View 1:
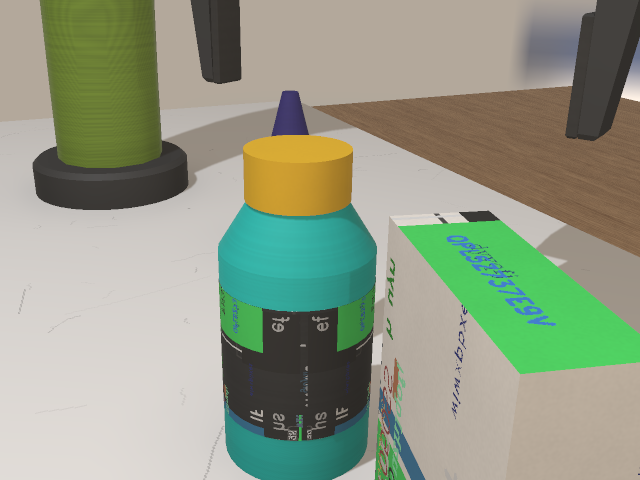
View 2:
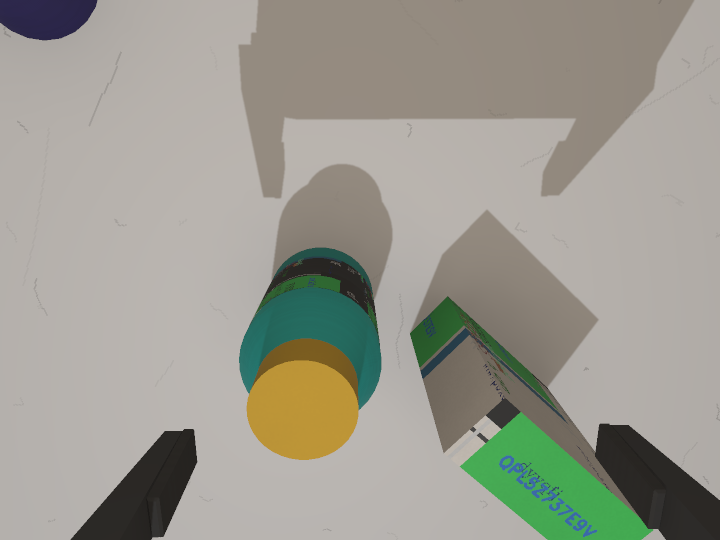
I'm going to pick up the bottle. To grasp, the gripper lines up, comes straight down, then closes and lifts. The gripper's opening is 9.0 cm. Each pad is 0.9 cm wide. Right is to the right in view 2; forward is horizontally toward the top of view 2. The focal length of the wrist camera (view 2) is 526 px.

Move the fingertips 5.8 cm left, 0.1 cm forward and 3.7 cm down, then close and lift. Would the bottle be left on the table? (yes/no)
yes

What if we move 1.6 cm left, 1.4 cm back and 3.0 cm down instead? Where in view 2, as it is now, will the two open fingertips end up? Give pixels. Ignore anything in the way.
(173, 426) and (488, 421)
